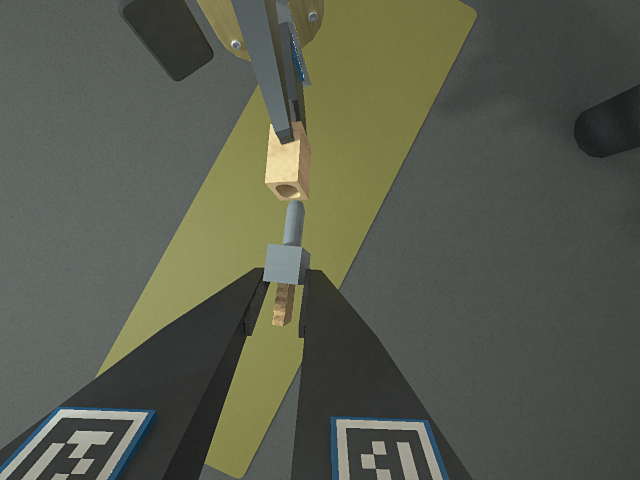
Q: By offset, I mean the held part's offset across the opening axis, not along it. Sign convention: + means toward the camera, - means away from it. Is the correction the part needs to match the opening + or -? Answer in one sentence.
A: The correction is +.

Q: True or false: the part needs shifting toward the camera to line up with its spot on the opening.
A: True

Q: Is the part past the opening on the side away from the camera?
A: Yes

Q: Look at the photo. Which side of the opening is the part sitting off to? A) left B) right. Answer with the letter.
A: B

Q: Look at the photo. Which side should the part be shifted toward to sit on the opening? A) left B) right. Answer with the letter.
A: A

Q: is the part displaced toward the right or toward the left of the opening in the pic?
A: toward the right

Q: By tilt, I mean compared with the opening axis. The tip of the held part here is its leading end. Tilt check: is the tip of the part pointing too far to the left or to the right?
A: right

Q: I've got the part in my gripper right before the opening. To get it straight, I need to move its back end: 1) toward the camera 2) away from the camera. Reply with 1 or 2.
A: 1
